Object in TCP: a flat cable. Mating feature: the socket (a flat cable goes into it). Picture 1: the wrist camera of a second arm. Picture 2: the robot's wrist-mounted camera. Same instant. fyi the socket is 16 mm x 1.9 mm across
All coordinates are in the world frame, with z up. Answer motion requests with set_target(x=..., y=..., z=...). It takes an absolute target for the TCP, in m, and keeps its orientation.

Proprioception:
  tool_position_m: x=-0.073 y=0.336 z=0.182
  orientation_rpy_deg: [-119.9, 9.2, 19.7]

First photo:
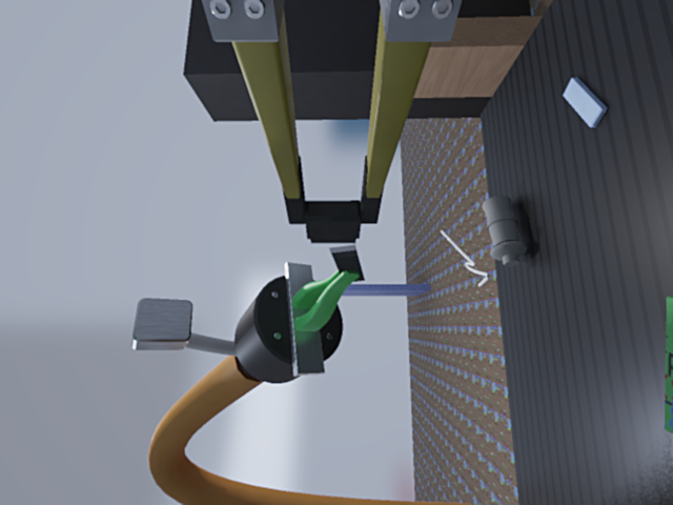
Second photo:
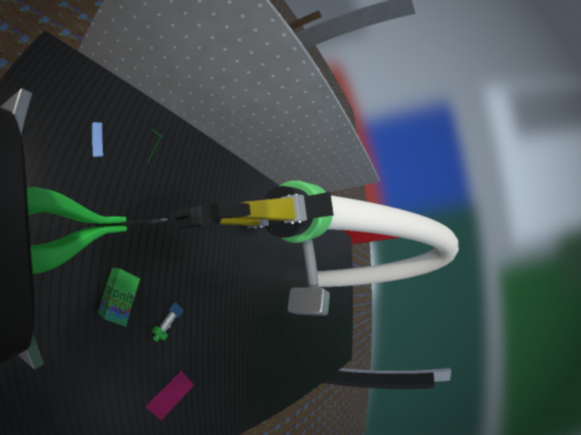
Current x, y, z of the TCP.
x=-0.073 y=0.336 z=0.182
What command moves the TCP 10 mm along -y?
set_target(x=-0.073, y=0.326, z=0.182)
